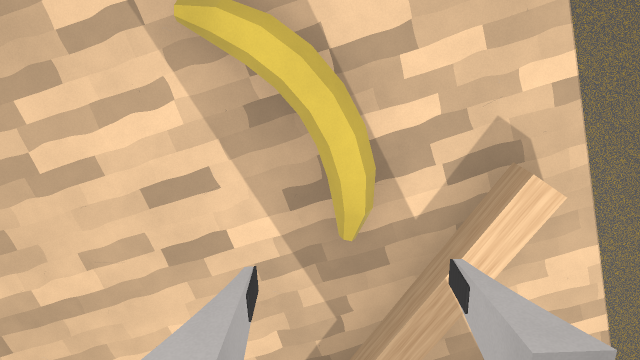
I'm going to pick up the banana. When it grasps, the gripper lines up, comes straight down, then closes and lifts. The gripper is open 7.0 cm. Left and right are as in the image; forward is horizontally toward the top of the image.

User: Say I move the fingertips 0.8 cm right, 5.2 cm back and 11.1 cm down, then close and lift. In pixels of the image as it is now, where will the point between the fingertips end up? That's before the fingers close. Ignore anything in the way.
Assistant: [349, 254]

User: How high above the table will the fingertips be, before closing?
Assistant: 1.1 cm

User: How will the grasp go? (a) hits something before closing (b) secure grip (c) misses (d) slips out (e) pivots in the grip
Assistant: c

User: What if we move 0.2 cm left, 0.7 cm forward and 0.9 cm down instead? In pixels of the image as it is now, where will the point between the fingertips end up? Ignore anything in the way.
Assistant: [346, 246]

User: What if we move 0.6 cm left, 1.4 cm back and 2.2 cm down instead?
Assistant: [334, 275]

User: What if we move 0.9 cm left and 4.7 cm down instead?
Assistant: [326, 222]

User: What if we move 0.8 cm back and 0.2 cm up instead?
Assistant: [353, 297]
